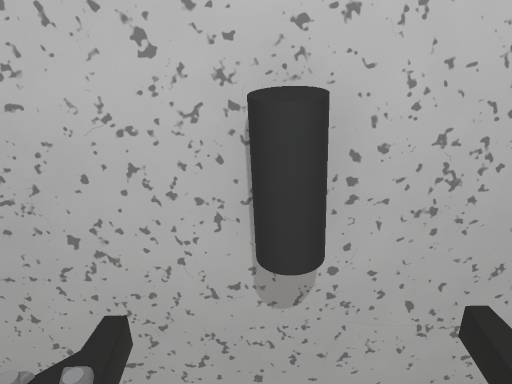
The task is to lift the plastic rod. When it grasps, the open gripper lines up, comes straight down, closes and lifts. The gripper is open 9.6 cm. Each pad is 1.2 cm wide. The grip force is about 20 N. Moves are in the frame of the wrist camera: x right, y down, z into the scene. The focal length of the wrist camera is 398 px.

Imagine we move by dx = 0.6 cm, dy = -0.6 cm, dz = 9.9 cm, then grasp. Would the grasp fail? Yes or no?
No

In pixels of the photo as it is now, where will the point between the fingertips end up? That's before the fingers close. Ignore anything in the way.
(287, 252)

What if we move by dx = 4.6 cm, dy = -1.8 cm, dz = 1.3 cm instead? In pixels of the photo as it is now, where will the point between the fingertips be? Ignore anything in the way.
(434, 255)

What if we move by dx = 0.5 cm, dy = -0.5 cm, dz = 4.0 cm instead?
(298, 279)
